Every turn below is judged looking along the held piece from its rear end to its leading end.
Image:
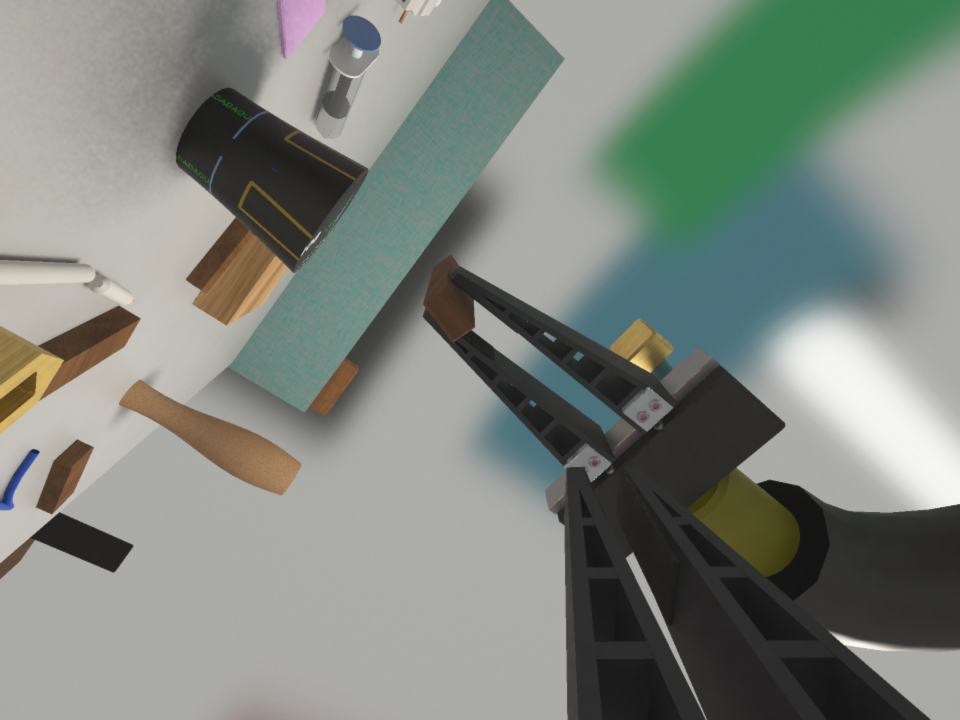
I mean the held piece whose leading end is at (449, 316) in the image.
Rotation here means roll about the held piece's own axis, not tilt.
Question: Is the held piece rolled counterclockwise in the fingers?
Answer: Yes
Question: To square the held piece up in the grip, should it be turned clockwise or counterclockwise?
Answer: Clockwise
